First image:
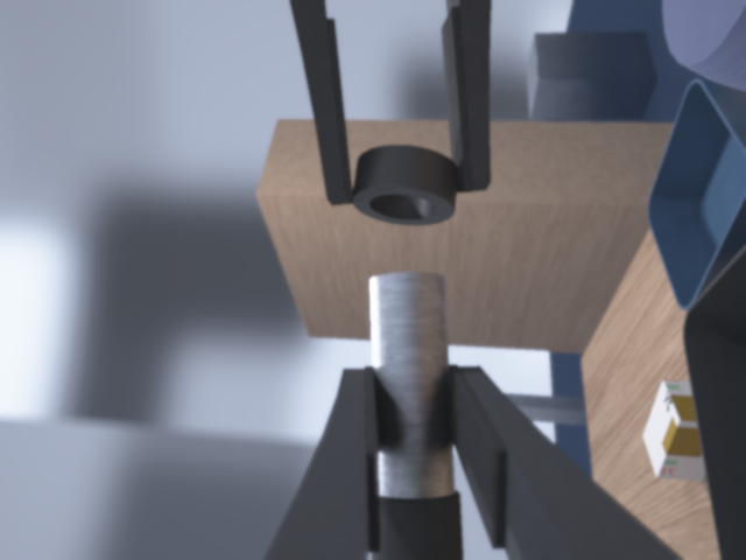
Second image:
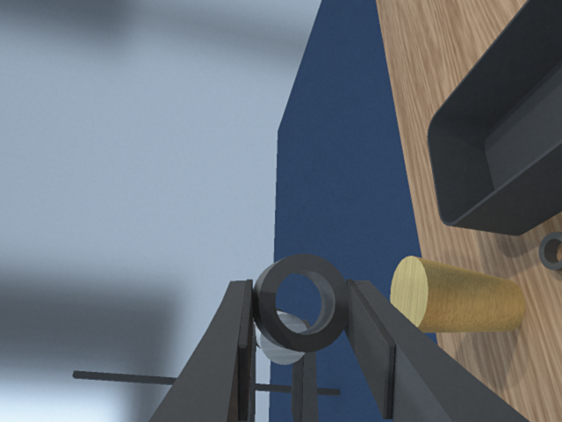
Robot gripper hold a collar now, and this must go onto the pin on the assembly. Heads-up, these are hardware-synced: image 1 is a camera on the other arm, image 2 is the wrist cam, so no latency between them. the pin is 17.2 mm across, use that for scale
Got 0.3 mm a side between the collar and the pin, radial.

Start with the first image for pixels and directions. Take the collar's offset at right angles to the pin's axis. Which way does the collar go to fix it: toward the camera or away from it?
Toward the camera, 12.5 mm.
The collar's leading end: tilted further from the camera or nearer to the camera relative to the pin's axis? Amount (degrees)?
nearer, 3°
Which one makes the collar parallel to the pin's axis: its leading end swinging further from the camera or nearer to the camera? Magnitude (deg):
further, 3°
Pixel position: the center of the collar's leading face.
(402, 207)
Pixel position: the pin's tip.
(407, 279)
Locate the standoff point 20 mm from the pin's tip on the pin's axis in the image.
(404, 197)
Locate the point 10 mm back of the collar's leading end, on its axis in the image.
(407, 172)
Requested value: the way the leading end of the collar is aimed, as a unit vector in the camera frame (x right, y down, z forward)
[-0.12, 0.96, -0.24]
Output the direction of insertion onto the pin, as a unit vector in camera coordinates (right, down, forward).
[0.02, 0.98, -0.20]
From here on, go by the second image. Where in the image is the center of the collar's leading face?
(294, 302)
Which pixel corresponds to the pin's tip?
(284, 338)
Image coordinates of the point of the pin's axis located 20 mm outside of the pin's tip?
(293, 344)
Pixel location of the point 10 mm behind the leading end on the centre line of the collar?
(304, 301)
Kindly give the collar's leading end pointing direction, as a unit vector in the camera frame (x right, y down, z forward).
[-0.27, 0.23, 0.94]
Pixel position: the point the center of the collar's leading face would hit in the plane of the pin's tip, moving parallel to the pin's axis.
(284, 302)
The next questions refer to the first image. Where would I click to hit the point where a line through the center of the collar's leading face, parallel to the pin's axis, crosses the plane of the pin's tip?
(405, 289)
